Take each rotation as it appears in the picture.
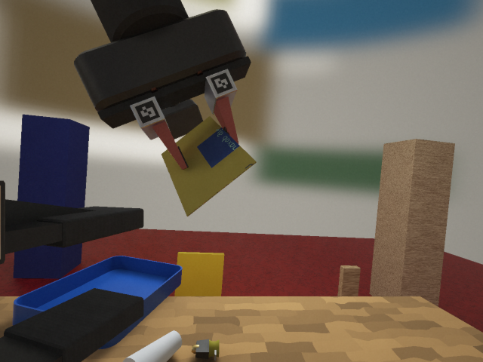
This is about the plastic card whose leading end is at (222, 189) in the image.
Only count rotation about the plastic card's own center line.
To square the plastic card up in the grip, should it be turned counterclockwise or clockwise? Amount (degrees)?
Clockwise, 16°
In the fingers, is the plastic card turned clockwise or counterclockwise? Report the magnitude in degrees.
Counterclockwise, 16°
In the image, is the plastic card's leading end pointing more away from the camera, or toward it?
Toward
